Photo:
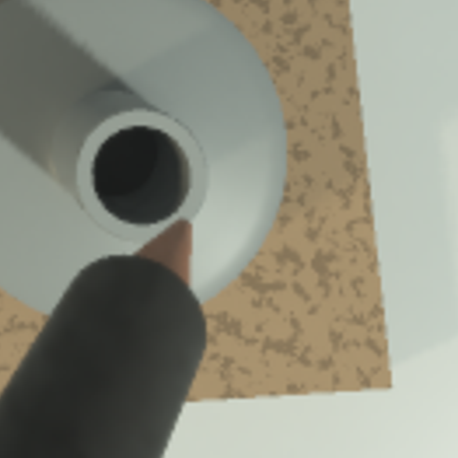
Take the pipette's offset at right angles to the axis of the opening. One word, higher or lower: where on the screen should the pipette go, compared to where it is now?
higher
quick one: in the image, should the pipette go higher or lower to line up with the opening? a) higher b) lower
a
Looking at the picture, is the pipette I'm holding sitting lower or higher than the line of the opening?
lower
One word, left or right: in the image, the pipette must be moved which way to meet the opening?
right
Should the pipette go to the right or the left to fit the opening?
It should go to the right.
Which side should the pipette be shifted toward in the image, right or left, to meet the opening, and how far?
Right, 1.3 mm
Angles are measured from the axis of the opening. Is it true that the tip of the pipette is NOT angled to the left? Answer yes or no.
yes
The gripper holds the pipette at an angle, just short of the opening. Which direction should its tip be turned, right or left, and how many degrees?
Left, 19 degrees
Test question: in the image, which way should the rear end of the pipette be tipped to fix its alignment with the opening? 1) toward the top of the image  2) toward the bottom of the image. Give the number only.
1
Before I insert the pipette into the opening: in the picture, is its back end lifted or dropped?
Dropped
